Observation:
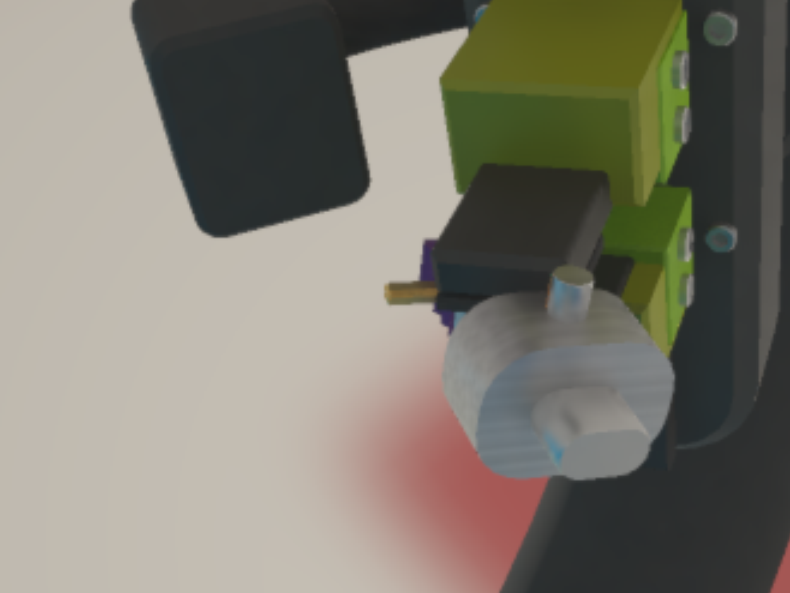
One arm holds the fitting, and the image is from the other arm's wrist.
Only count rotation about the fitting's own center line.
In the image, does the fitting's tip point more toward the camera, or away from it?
toward

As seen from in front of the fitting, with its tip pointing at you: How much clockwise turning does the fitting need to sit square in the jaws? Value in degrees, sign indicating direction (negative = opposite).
-15

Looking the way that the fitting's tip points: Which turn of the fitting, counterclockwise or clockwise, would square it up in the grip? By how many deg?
15° clockwise

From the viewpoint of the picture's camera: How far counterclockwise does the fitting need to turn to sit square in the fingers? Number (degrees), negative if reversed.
15
